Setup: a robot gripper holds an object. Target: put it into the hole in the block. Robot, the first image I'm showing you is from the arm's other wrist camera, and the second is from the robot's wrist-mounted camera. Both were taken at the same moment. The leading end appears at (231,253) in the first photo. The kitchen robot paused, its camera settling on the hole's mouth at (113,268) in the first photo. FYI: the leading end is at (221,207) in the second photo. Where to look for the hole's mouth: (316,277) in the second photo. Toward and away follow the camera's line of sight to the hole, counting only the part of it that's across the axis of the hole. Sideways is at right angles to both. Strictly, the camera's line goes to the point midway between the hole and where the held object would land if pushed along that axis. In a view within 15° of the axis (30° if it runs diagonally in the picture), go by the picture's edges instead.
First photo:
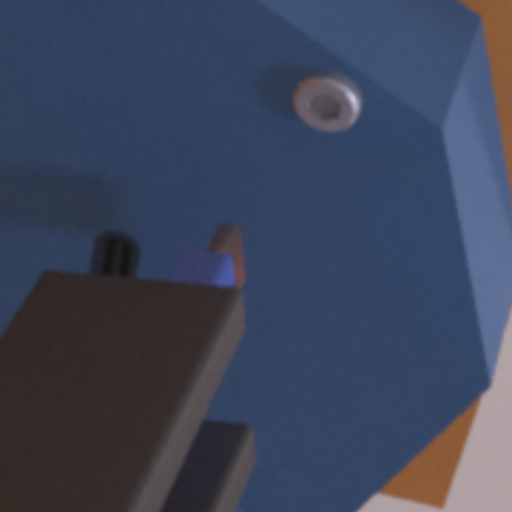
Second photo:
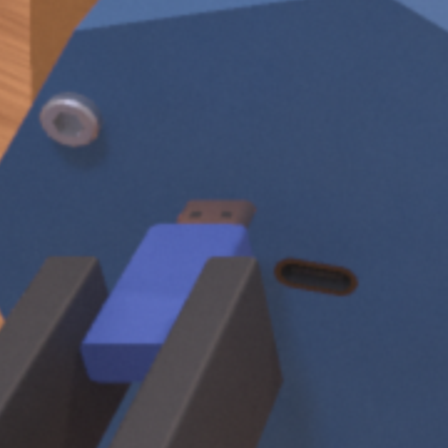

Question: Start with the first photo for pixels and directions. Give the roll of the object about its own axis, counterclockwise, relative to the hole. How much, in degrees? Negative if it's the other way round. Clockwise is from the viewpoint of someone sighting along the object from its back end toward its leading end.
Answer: 13
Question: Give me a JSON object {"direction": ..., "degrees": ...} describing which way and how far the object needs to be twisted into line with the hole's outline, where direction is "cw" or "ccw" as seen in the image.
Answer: {"direction": "cw", "degrees": 13}
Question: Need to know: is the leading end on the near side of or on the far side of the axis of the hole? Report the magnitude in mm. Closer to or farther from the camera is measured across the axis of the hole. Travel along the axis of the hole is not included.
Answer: near side, 14 mm
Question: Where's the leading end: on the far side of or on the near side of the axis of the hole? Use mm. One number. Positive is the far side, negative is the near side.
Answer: -14
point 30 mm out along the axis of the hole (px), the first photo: (3,457)
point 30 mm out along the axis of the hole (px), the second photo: (252,440)
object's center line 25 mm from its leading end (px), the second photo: (149,342)
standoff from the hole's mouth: 6 mm
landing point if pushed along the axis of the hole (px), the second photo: (234,182)
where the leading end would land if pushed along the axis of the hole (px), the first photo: (246,223)
